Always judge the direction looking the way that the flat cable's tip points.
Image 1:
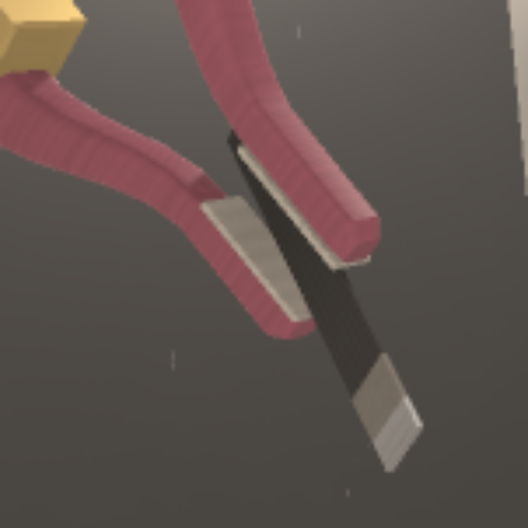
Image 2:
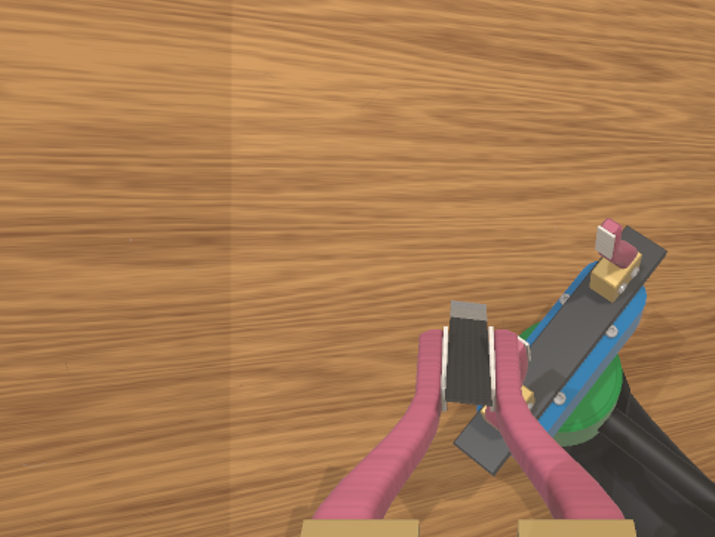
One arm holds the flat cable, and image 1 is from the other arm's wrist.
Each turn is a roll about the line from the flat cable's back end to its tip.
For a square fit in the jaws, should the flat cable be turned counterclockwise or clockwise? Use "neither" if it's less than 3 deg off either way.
counterclockwise
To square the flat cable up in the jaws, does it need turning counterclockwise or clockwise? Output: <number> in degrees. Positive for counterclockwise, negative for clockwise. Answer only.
7
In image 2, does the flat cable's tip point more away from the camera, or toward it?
away
